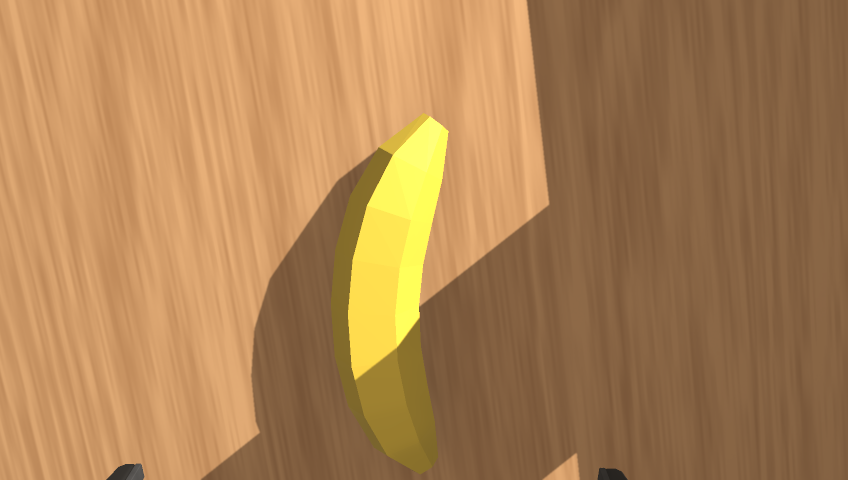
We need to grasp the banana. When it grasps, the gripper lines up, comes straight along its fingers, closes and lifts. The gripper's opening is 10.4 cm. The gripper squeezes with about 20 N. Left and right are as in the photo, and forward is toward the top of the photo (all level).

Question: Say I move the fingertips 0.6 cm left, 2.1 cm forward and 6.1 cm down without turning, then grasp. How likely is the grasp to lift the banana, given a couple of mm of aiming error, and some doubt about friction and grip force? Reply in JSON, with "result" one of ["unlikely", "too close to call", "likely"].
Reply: {"result": "too close to call"}
